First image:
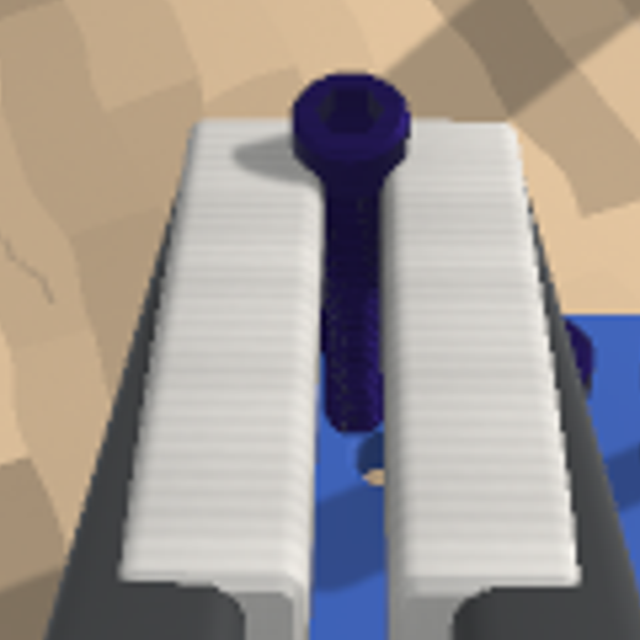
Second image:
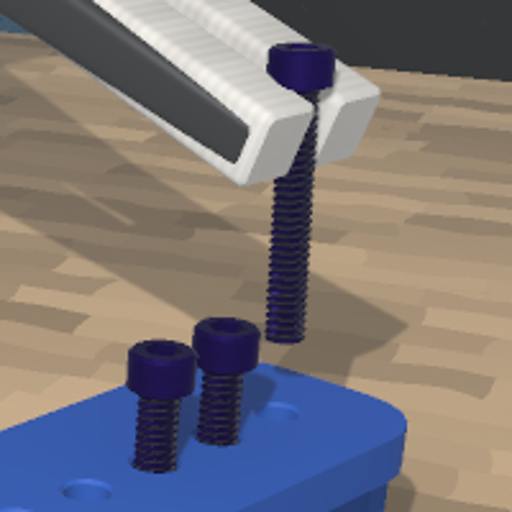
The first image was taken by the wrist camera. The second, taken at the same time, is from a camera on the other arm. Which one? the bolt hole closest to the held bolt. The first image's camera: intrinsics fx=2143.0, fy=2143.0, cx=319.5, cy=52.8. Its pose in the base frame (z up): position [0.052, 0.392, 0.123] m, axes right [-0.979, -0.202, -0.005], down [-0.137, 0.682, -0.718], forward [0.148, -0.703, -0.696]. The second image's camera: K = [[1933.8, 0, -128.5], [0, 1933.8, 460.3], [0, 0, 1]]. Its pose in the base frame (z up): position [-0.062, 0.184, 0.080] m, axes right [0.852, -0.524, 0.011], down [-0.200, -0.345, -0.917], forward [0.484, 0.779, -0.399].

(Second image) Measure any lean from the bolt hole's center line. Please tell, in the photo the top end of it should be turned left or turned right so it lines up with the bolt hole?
right

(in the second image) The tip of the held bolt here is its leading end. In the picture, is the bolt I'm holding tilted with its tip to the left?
No

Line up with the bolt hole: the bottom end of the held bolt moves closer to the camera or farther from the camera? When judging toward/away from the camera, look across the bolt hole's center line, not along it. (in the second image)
closer

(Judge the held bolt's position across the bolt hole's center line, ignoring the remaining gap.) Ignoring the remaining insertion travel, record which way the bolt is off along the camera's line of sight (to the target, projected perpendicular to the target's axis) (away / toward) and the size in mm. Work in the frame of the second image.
Away, 2.5 mm

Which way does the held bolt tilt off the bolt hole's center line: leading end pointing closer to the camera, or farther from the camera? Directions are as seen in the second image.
closer

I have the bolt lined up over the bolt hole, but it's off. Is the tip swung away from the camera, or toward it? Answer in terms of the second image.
Toward the camera.

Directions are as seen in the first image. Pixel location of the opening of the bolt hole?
(386, 455)

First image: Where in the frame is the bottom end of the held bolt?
(355, 410)

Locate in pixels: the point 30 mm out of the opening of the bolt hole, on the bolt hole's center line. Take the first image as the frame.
(396, 131)

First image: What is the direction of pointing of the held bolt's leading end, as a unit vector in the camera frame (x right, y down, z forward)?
[0.02, 0.68, 0.74]

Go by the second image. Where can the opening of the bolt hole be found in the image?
(276, 411)

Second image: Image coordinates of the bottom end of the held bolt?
(284, 338)

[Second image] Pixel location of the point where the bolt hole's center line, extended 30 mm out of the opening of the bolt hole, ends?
(307, 106)

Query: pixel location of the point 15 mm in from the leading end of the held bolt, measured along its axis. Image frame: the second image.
(293, 186)

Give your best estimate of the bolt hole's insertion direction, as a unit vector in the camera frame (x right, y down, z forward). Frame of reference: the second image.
[-0.01, 0.92, 0.40]

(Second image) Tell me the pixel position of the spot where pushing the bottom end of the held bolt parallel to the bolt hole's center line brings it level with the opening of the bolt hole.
(277, 402)

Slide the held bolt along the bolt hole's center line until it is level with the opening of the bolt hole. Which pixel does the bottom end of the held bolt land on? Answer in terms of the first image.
(354, 473)

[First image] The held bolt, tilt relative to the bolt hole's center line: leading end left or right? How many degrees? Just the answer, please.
1 degree right

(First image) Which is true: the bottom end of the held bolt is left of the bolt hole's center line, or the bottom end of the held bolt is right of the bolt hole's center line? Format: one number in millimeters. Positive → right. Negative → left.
-2.0

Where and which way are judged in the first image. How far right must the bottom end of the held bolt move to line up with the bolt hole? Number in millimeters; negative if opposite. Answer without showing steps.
2.0
